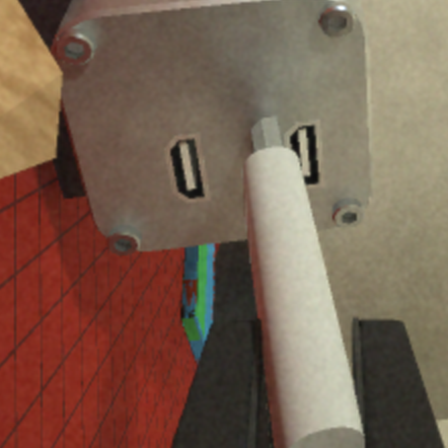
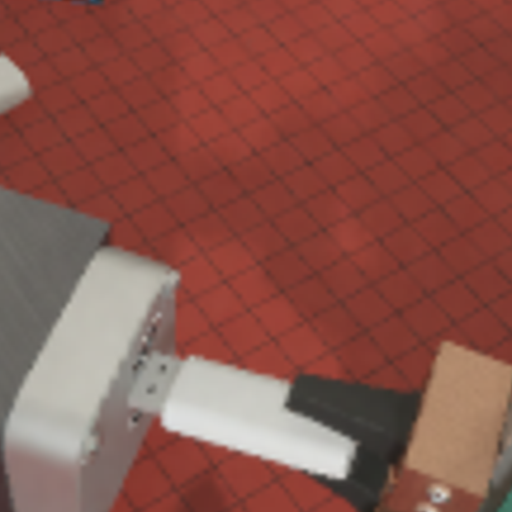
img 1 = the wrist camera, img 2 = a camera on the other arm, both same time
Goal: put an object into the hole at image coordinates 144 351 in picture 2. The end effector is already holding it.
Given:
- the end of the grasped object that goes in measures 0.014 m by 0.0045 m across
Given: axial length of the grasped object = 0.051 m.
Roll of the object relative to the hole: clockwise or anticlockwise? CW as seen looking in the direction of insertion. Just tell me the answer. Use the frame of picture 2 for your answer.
clockwise
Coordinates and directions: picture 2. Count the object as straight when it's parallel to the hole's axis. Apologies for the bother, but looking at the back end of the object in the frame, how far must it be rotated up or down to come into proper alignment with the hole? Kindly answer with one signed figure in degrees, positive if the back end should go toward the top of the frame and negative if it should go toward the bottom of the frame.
-3°
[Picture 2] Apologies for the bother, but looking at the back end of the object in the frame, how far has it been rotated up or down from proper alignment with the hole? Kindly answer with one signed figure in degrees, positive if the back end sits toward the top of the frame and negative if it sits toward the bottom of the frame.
+3°
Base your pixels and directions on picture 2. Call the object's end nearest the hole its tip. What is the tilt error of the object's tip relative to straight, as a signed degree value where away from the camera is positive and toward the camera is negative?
+6°
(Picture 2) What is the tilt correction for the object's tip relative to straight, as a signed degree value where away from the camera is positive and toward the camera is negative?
-6°
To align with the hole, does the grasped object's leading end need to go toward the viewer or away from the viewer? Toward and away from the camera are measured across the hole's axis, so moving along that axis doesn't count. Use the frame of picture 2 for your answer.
toward
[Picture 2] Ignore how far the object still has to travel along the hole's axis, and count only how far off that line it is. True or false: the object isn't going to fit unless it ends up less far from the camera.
True
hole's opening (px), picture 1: (304,156)
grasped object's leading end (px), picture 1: (264,147)
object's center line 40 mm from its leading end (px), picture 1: (306,378)
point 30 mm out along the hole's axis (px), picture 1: (319,315)
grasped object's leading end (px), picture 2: (140,380)
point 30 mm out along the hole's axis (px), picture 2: (270,395)
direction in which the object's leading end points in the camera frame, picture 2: [-0.94, -0.23, 0.25]
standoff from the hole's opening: 0 mm
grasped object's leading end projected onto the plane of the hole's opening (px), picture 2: (138,380)
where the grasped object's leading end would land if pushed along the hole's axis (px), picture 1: (264,146)
